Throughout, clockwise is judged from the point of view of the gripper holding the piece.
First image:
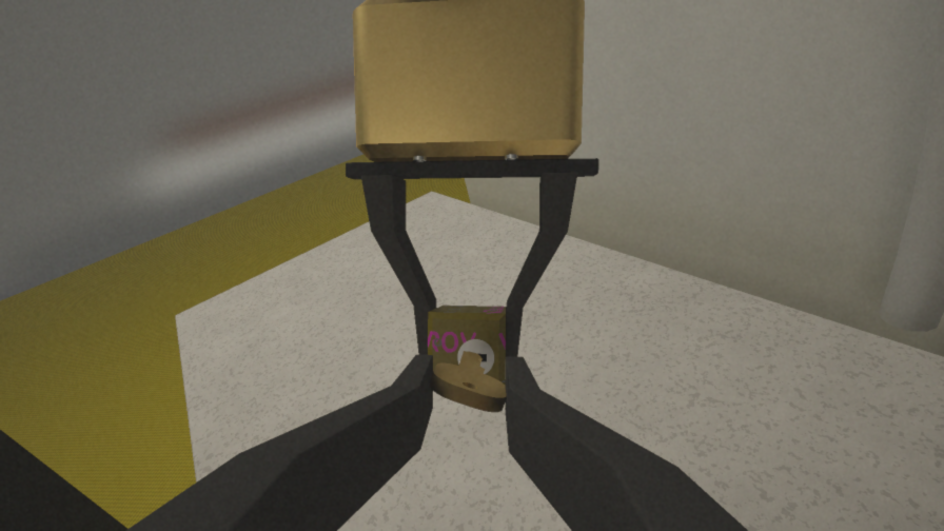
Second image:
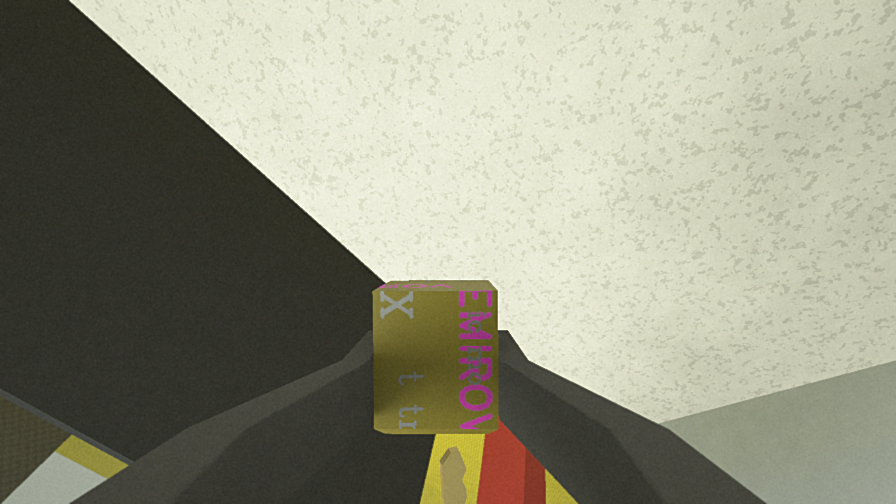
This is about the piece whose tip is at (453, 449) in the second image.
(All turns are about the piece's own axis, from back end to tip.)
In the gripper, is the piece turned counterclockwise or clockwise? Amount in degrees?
Clockwise, 17°
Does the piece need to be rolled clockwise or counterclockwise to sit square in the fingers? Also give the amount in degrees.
Counterclockwise, 17°
